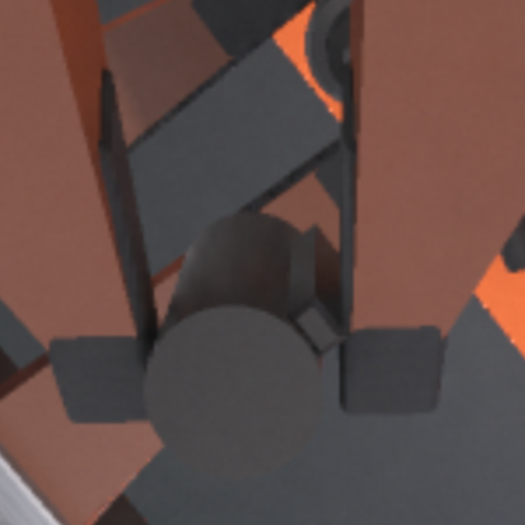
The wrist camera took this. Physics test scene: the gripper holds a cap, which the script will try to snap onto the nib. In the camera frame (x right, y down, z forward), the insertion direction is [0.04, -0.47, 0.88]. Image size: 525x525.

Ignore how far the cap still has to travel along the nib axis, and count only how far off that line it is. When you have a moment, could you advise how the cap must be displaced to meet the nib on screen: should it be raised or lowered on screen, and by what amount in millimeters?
Raised, 18.2 mm
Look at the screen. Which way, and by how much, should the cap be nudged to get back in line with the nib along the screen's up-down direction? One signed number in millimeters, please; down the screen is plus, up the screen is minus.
-18.2 mm
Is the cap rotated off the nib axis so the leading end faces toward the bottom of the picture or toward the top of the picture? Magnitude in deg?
1 degree down
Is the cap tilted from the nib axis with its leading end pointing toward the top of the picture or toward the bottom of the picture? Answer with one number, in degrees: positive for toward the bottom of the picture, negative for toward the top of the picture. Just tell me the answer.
1
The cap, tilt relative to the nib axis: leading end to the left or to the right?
Left
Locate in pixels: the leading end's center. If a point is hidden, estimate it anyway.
(252, 283)
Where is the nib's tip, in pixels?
(365, 63)
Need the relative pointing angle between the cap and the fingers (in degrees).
50
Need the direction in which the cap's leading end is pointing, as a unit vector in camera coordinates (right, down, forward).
[0.01, -0.46, 0.89]
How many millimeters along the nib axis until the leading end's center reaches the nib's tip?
Unclear when looking along the axis: about 0 to 10 mm. A side view would help.
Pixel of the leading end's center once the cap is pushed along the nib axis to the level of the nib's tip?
(252, 281)
